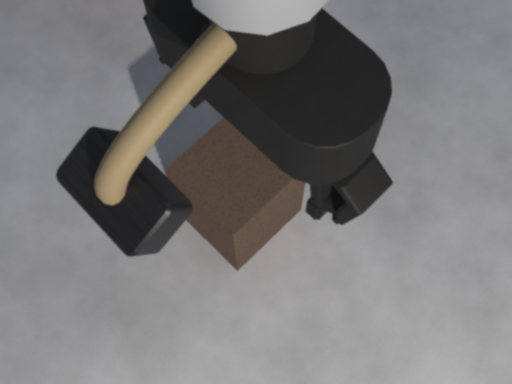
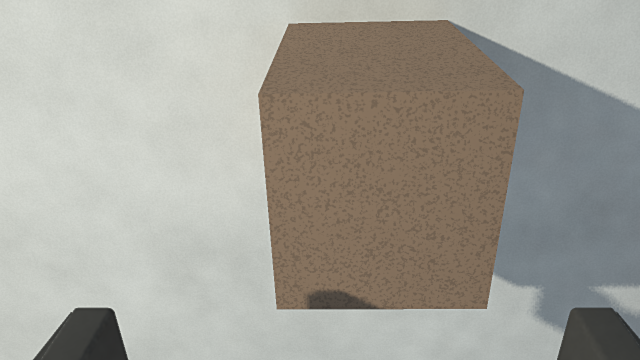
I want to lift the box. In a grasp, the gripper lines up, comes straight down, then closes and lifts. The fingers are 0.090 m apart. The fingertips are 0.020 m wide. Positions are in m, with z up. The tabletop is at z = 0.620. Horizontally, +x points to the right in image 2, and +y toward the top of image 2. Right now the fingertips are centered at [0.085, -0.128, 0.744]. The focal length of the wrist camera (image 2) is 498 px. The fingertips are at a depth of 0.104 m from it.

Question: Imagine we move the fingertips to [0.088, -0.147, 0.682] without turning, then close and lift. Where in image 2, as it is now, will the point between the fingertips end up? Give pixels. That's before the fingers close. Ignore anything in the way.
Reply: [346, 249]

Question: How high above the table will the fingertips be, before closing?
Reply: 0.062 m

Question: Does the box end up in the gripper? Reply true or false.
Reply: true

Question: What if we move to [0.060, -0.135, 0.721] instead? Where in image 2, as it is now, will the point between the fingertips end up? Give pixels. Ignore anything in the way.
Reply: [242, 298]

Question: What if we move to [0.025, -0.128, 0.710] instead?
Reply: [118, 248]

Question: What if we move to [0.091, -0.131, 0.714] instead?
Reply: [362, 268]

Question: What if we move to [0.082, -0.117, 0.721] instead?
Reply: [329, 240]
